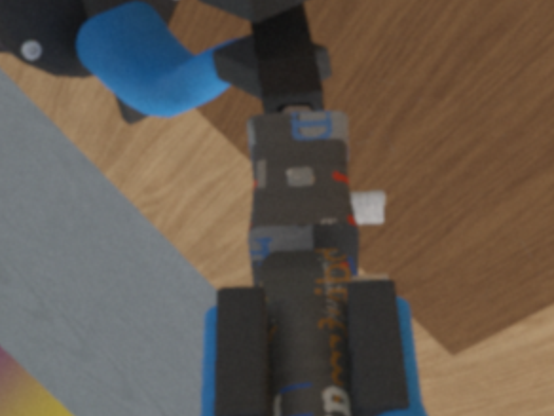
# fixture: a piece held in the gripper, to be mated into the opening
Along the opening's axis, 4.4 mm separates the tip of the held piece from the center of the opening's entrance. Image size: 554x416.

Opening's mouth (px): (294, 110)
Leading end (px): (297, 109)
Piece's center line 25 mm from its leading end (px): (302, 215)
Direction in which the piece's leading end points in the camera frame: [-0.05, -0.80, 0.60]
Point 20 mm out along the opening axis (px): (308, 184)
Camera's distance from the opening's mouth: 17.3 cm
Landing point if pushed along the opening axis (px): (294, 94)

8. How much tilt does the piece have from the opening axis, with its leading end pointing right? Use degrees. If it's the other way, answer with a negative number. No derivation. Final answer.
+5

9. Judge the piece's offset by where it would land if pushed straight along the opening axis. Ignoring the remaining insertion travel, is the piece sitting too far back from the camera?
No.

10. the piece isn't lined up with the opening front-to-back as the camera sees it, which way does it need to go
back, away from the camera

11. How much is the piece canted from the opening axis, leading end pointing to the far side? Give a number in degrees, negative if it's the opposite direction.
-3

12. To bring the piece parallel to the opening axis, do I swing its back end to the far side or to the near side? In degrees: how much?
3° to the near side
